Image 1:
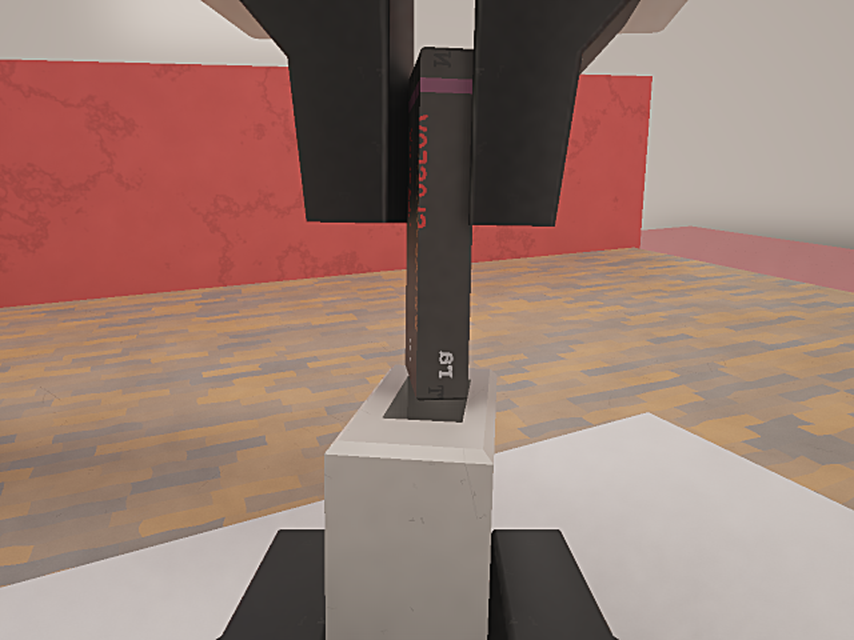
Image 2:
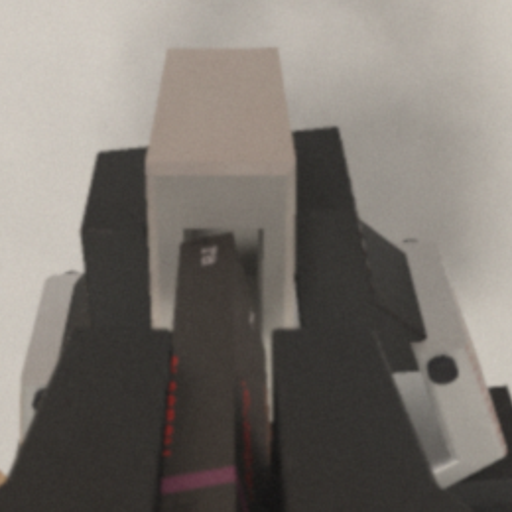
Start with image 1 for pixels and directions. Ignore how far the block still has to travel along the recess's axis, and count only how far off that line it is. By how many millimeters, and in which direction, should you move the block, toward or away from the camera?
1.8 mm toward the camera
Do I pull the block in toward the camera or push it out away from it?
Pull it in toward the camera, 1.8 mm.
